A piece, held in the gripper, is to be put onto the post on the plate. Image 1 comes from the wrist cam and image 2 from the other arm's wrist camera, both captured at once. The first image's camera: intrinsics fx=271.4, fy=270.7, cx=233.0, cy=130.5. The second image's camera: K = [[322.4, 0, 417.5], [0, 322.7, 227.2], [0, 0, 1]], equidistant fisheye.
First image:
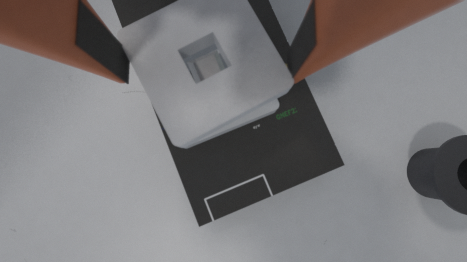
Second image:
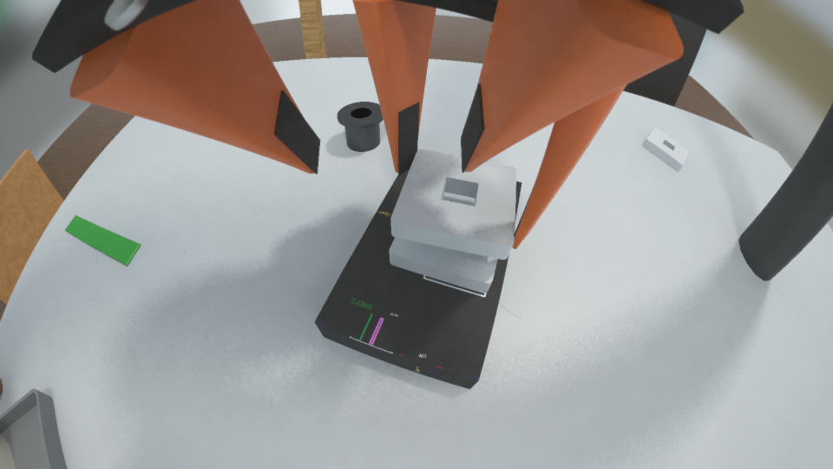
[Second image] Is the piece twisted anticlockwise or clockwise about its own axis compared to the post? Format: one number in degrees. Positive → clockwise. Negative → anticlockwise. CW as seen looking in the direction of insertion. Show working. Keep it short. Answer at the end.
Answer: Across its bottom, its midline runs from [405, 195] to [510, 217]
Matched to the post, that would run from [406, 192] to [509, 221]
So it's rolled about 6° anticlockwise
So: -6

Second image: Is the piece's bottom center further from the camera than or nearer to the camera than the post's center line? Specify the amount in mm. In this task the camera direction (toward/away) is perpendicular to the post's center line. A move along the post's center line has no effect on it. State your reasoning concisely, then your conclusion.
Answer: The second image: bottom at [457, 206], post at [456, 210]
The first image: bottom at [207, 66], post at [207, 68]
Let g be the gap along the axis, d the offset away from the second image's camera, and s the offset to the right in the second image
s ≈ 0.1 mm
In the second image it looks 1.6 mm out along the axis: 0.69 g + 0.73 d = 1.6
In the first image it looks 0.6 mm out along the axis: 0.35 g - 0.91 d - 0.23 s = 0.6
Solving: g = 2.2 mm, d = 0.1 mm
So: 0.1 mm further

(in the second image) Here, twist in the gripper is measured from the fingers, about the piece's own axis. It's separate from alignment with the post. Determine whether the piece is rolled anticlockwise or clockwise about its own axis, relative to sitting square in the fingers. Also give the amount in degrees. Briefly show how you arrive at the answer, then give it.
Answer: Across its bottom, its midline runs from [405, 195] to [510, 217]
Square in the fingers, that would run from [417, 180] to [502, 235]
So it's rolled about 28° anticlockwise
So: 28 deg anticlockwise

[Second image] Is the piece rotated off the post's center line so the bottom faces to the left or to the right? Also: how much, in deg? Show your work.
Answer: Bottom at [457, 206]
10 mm back along its center line: [460, 188]
If it were straight, that would be at [460, 188]
The difference has a component of 0.0 px to the right
At about 2.6 px/mm, that's 0.0 / 2.6 = 0.0 mm
Its upper end leans asin(0.0 / 10) = 0° that way
So: 0 deg
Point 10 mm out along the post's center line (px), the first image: [204, 58]
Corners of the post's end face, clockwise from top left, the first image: [193, 62], [213, 54], [222, 74], [201, 82]
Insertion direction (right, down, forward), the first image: [0.00, 0.12, 0.99]
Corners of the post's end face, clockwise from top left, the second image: [449, 200], [468, 205], [464, 219], [444, 214]
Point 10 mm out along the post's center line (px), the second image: [460, 192]
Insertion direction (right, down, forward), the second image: [-0.04, 0.63, 0.77]
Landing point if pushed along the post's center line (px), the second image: [457, 209]
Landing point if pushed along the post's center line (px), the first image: [207, 69]
